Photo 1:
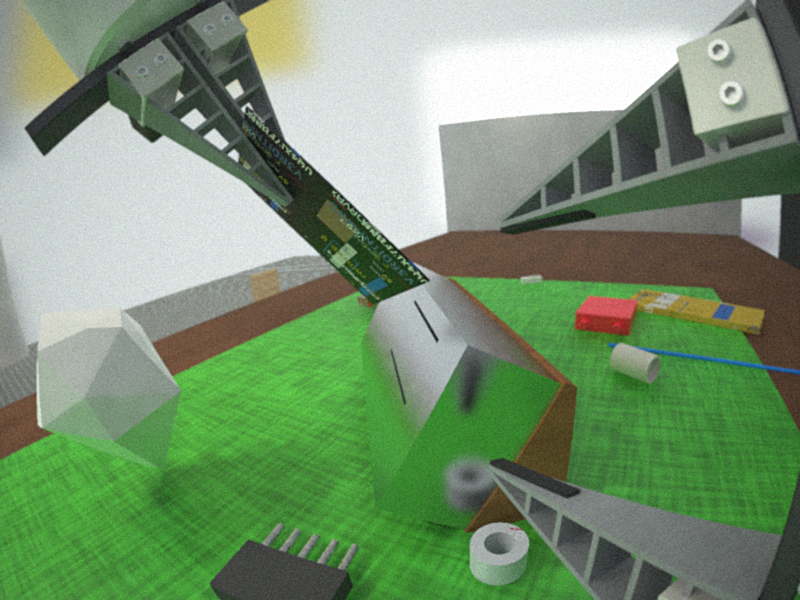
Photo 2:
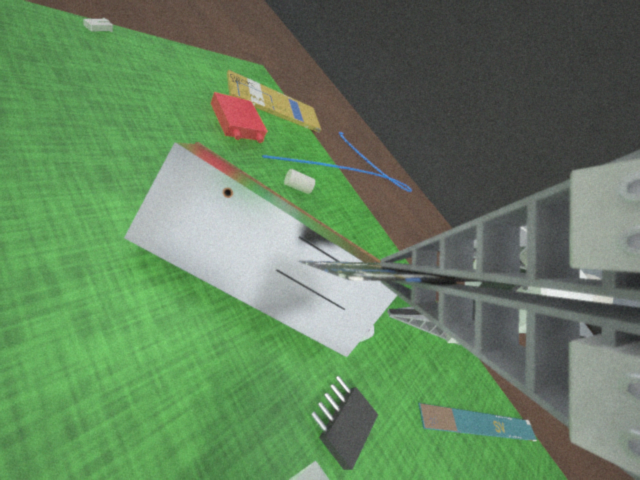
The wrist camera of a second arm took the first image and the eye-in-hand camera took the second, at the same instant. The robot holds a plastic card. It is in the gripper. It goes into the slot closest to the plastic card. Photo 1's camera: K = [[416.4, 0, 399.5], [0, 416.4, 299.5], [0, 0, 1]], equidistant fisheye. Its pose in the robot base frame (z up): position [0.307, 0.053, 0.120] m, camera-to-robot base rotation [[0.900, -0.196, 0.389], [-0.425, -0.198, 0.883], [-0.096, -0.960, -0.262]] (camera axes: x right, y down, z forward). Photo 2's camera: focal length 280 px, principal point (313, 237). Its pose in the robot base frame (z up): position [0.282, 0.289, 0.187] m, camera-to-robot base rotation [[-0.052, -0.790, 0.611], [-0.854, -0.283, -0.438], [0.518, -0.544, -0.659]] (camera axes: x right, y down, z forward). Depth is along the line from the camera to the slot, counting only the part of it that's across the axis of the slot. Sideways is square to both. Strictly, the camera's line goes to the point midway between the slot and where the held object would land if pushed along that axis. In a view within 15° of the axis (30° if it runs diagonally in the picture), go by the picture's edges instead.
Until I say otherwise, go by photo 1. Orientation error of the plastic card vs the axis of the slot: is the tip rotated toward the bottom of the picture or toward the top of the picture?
Down
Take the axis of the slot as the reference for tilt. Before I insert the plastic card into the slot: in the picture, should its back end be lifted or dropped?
Dropped
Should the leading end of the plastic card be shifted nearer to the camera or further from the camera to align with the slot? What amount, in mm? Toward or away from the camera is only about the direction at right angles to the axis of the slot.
Further, 1.8 mm
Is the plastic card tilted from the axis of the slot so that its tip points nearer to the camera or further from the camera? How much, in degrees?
Further, 0.6°
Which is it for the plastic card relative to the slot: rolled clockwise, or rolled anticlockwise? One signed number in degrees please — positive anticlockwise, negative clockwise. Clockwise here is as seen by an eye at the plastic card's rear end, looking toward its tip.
29.3
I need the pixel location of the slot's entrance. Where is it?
(424, 318)
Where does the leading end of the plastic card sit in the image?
(397, 294)
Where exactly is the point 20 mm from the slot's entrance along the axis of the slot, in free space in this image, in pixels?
(379, 299)
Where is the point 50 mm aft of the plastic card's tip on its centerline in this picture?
(304, 205)
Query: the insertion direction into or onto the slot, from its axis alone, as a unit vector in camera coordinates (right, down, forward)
[0.90, 0.39, 0.21]
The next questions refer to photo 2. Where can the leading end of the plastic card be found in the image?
(343, 262)
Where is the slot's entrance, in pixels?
(334, 259)
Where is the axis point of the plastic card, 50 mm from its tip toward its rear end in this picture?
(382, 269)
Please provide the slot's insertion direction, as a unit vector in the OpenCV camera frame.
[-0.07, -0.29, 0.96]
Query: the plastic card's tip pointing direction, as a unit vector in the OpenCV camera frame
[-0.21, 0.03, 0.98]
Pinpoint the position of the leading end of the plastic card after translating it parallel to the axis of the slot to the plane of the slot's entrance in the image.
(339, 254)
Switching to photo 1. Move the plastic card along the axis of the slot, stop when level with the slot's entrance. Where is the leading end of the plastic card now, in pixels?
(429, 308)
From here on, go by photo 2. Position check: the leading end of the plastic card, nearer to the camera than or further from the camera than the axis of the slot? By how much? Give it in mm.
Nearer, 1.8 mm
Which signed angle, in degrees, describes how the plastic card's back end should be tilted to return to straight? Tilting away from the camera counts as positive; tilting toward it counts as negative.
+13.6°
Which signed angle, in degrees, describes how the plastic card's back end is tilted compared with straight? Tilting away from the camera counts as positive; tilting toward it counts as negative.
-13.6°
